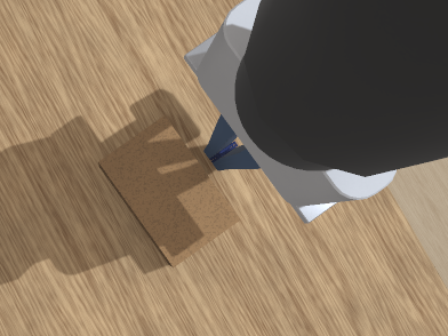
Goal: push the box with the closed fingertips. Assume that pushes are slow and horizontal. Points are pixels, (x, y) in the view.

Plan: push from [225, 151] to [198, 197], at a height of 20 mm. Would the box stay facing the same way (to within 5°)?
No
